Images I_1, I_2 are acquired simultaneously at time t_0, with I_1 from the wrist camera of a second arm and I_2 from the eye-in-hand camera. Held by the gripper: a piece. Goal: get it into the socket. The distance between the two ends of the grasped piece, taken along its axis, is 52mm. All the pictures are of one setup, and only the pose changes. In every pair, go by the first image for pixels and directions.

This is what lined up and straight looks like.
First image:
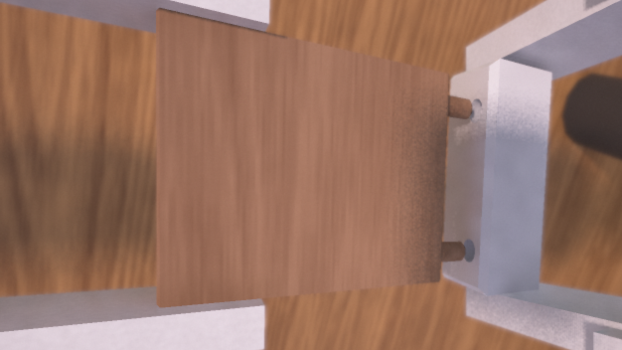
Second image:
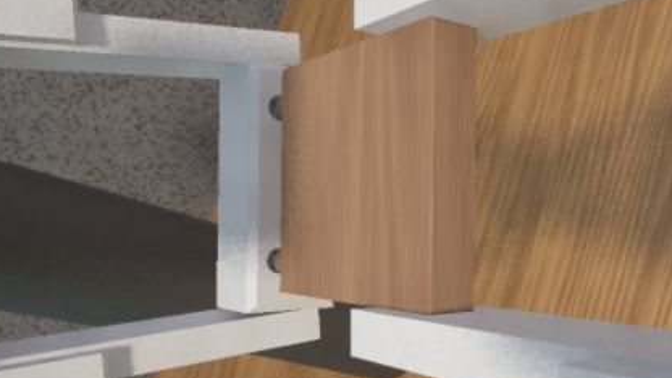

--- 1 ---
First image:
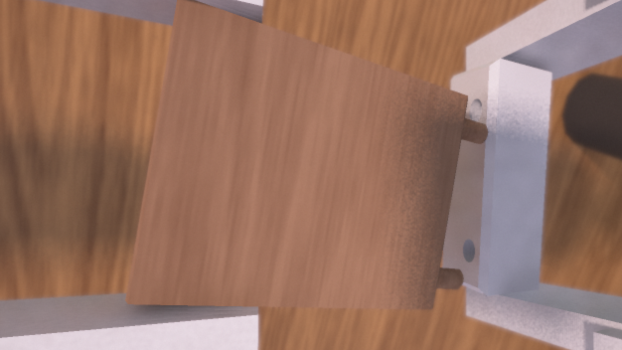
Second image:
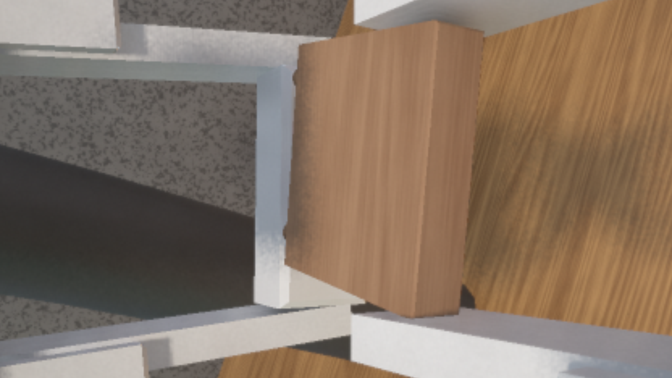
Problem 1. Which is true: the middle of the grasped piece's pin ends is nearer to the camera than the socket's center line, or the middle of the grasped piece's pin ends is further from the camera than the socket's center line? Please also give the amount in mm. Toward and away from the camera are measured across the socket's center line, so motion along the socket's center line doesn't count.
4 mm nearer
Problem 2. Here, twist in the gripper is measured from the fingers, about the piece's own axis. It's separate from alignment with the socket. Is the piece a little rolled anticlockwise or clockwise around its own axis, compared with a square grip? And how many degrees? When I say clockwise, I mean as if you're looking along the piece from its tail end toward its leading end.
0.1° anticlockwise
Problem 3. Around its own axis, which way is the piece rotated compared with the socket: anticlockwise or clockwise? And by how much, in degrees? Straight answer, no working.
0.0°
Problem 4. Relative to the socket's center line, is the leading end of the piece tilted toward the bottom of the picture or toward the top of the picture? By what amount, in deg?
7.7° down
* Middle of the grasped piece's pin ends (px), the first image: x=472, y=207
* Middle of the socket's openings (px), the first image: x=472, y=181
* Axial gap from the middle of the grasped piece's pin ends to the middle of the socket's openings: 2 mm

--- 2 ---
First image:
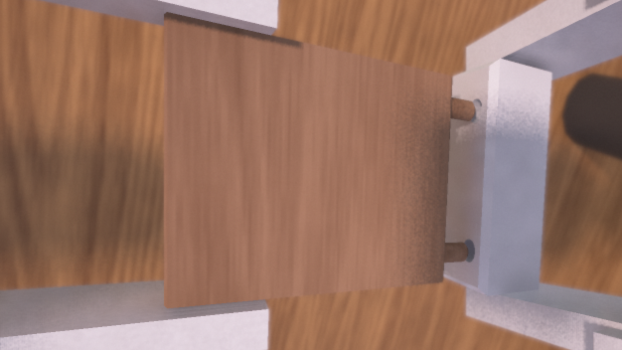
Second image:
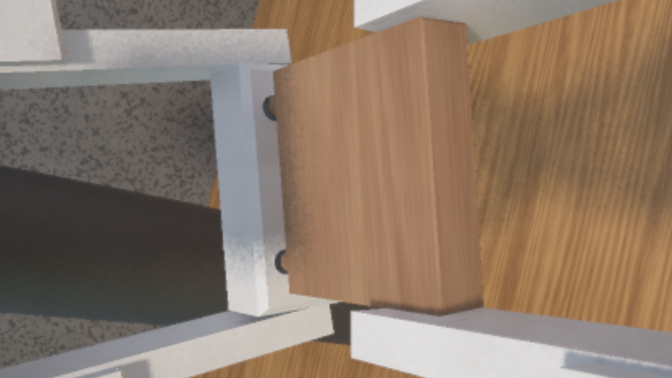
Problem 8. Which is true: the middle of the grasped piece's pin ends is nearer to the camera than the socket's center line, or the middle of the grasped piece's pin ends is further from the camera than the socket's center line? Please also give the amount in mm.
0 mm
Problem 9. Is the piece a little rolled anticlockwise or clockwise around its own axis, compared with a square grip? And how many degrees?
5.4° anticlockwise
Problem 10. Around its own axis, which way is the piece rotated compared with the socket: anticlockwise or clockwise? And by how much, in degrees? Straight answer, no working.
0.0°
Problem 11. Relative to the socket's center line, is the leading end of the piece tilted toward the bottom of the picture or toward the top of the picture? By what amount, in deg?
0.0°
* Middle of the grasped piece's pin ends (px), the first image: x=468, y=182
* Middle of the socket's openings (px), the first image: x=472, y=181
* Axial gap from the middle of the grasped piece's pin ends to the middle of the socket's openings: 1 mm

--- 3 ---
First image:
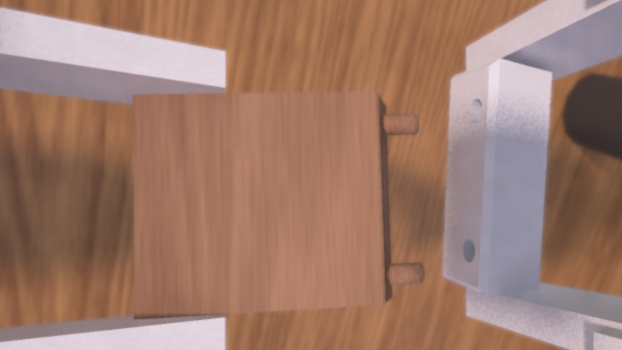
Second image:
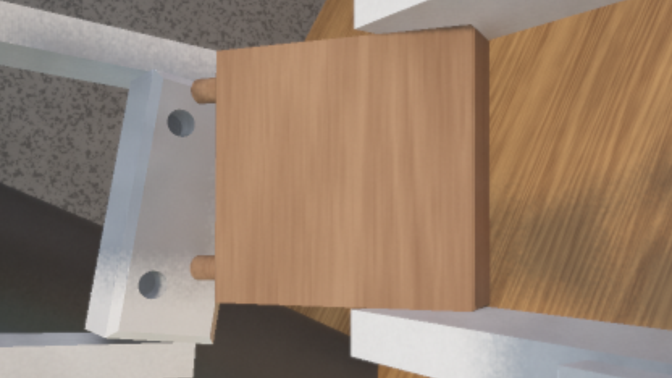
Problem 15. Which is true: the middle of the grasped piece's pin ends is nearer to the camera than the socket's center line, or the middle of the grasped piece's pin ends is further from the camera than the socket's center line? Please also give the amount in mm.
0 mm
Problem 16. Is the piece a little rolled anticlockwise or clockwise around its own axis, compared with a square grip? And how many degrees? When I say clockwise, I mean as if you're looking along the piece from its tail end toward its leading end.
0.2° clockwise
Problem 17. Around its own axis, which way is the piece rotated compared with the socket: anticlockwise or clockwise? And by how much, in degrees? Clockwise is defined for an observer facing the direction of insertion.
8.9° anticlockwise
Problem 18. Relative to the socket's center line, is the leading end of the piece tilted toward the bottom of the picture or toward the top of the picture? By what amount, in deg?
4.8° up
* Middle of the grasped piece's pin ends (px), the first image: x=420, y=197
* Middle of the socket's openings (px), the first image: x=472, y=181
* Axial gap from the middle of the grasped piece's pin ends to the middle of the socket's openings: 12 mm

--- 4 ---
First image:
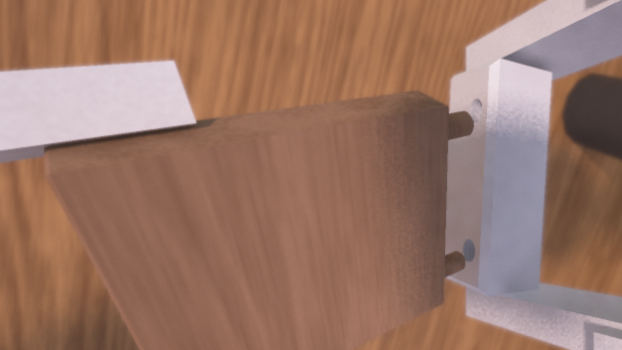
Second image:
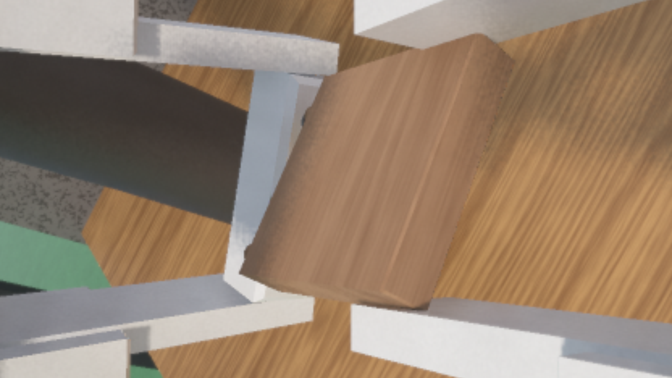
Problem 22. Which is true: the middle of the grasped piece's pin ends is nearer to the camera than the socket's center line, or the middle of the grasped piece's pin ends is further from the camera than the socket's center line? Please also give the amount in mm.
9 mm nearer
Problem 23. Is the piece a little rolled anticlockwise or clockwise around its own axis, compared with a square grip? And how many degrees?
24.4° clockwise
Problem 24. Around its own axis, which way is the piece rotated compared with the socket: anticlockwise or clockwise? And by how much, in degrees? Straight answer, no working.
24.4° clockwise
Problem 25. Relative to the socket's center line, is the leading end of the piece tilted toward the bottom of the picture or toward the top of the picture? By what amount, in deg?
17.3° up
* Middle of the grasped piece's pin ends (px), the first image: x=464, y=197
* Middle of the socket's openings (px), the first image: x=472, y=181
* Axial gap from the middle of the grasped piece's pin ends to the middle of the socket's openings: 7 mm
